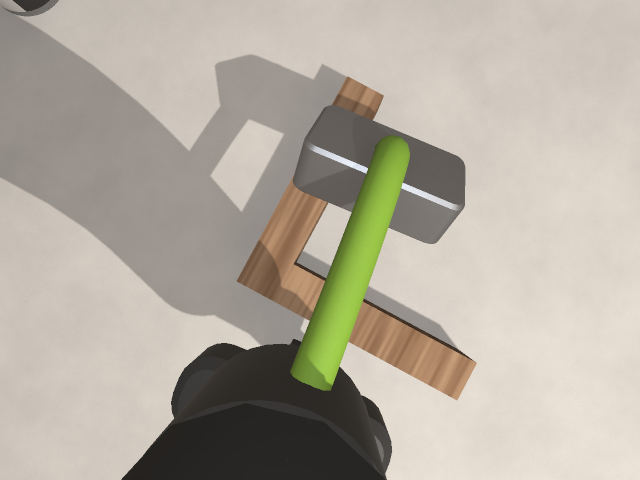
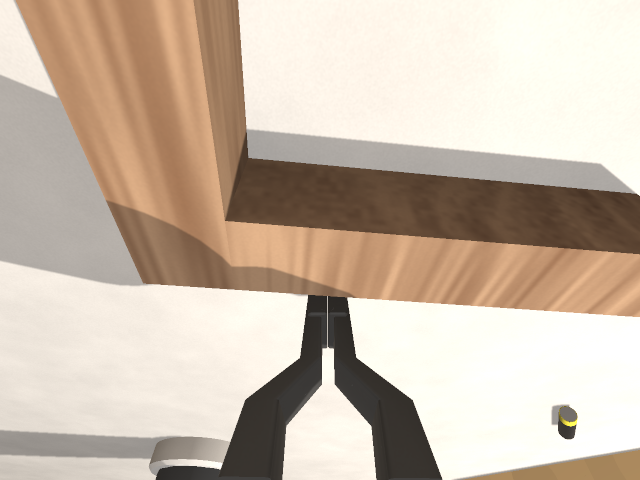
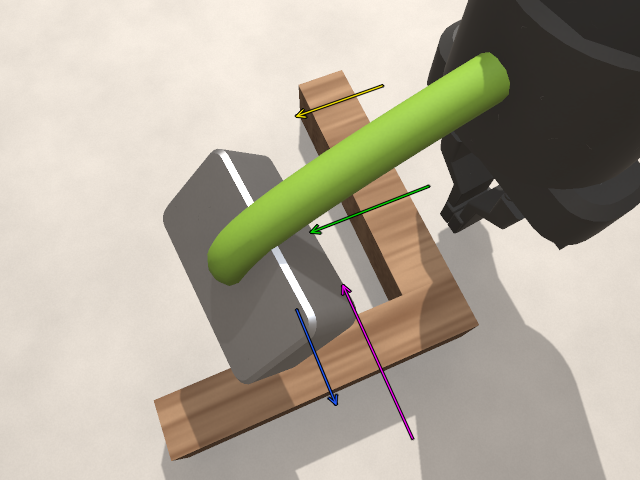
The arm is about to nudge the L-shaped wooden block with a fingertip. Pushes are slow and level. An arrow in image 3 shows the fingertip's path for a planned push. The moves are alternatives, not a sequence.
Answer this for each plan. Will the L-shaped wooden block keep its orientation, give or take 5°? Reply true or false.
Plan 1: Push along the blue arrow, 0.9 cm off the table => false
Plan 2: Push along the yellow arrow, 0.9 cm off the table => false
